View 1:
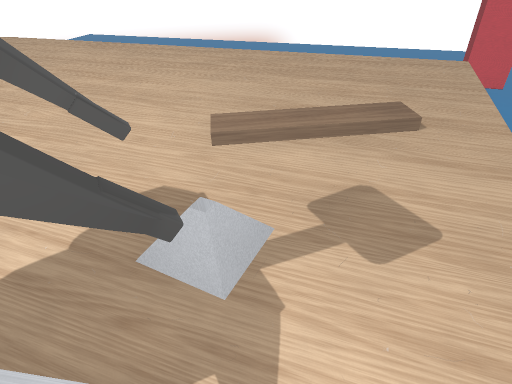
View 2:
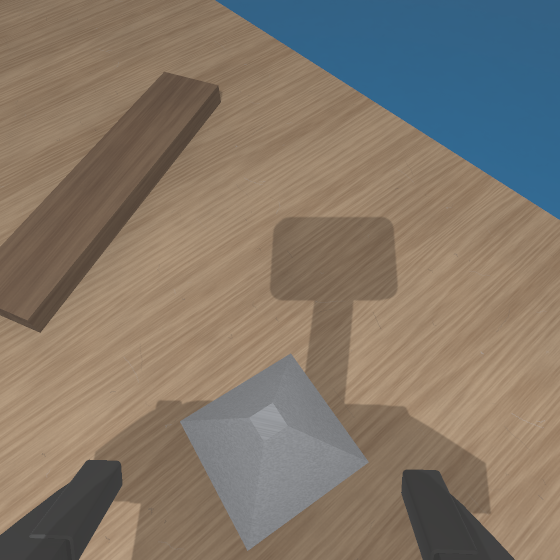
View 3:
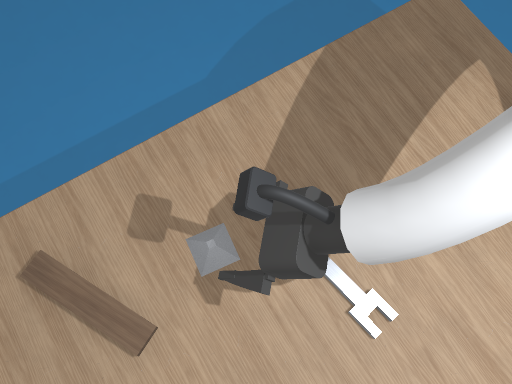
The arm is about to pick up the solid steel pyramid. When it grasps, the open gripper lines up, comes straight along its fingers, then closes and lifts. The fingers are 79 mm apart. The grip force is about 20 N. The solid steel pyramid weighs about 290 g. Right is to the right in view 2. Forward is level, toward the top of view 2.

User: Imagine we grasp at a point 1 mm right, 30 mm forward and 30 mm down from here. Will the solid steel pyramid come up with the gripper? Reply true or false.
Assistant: false
